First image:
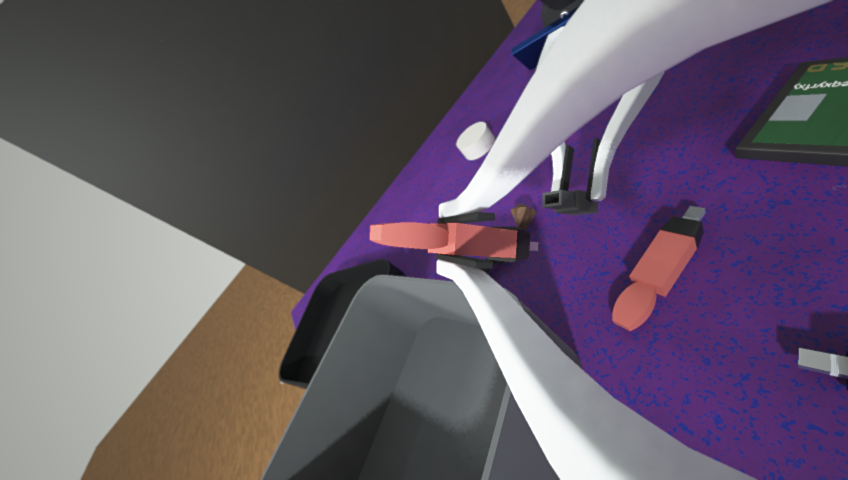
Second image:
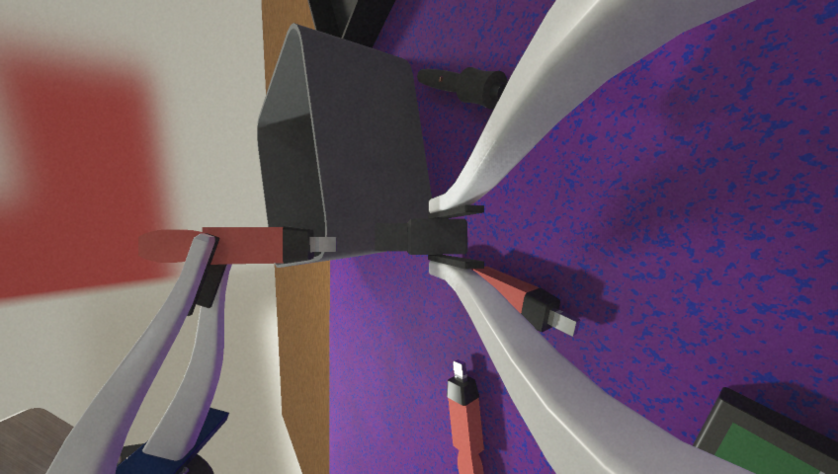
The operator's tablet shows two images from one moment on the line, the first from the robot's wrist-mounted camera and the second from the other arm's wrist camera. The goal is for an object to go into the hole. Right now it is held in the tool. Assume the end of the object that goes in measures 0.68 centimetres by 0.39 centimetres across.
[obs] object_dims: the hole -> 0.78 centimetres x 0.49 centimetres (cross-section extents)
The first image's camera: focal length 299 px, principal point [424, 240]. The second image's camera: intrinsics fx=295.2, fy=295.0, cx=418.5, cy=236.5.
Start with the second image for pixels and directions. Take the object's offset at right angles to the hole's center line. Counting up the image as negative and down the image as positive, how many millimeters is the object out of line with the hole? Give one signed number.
+2.5 mm
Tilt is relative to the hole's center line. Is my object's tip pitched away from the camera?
Yes.
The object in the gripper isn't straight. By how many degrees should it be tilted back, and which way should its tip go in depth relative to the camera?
2°, tip toward the camera
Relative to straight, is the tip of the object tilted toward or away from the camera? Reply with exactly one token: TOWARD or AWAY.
AWAY
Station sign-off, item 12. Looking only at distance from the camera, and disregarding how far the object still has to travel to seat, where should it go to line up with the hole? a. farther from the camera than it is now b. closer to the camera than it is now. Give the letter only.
b
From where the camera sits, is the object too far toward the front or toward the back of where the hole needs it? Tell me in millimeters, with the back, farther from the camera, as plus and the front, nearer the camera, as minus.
+24.9 mm
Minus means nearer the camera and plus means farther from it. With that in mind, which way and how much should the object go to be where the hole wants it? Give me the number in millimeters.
-24.9 mm
